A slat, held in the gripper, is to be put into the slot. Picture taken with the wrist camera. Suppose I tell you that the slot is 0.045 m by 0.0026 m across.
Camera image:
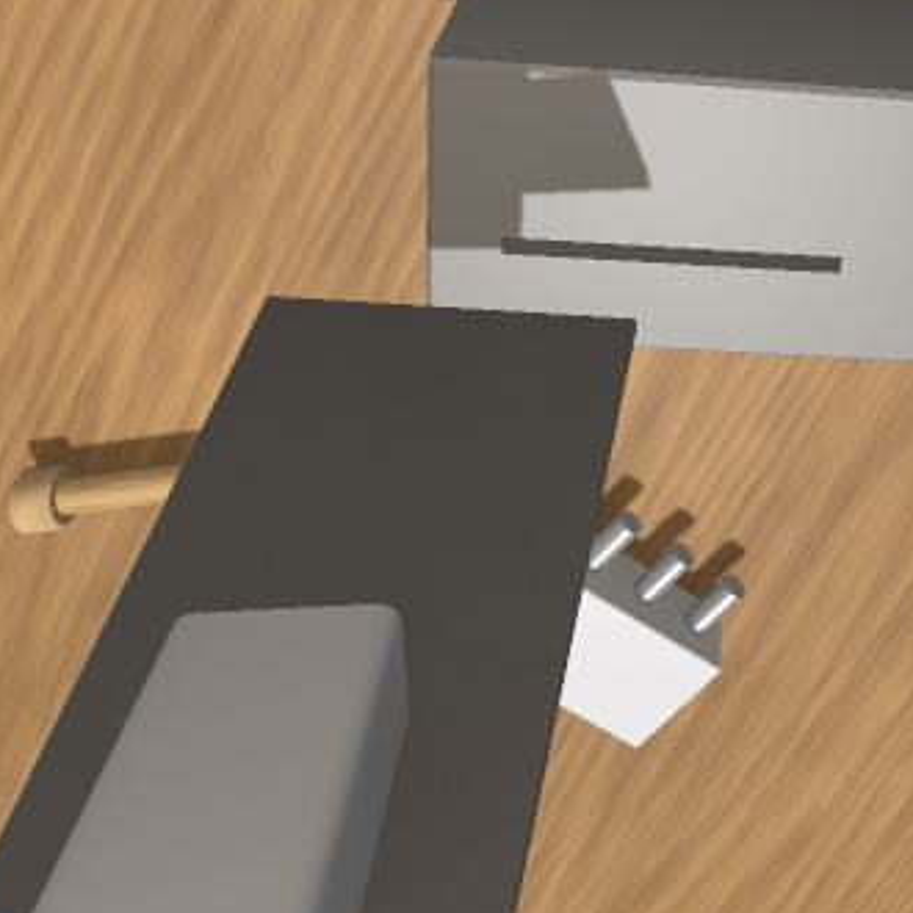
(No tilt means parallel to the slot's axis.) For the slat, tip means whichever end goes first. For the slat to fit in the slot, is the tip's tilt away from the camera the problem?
No
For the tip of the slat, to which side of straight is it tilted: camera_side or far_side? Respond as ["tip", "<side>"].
["tip", "camera_side"]
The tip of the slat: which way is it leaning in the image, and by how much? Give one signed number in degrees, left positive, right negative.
-2.8°
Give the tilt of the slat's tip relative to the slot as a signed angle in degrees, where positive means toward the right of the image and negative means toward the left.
+2.8°
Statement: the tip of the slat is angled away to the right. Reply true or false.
true
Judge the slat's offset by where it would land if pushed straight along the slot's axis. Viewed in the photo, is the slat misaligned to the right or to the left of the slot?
Left
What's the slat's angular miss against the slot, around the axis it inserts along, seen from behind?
4.7 degrees counterclockwise
